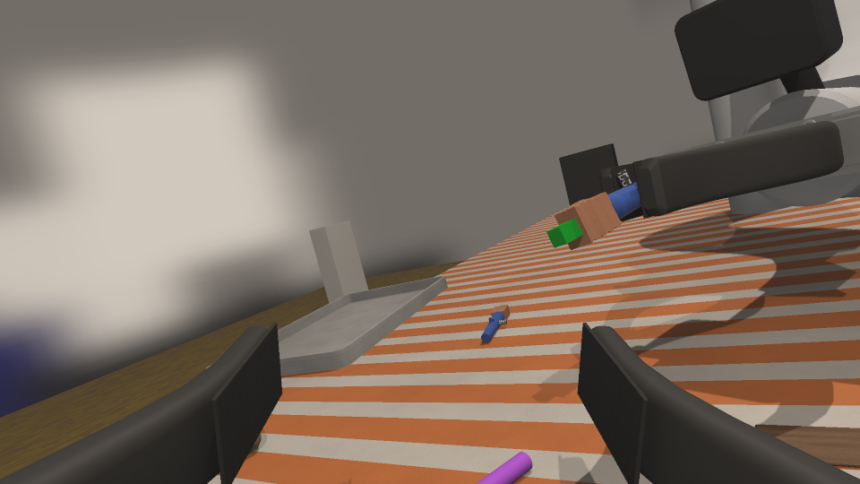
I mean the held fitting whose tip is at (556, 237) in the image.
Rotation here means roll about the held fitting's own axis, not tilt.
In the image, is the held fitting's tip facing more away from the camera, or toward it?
toward

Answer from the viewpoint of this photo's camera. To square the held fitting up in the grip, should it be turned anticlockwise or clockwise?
clockwise
